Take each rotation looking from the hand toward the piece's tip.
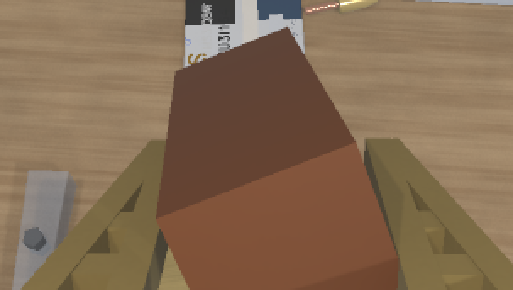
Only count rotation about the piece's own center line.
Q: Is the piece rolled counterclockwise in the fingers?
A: Yes
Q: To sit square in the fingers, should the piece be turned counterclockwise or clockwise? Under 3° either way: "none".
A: Clockwise
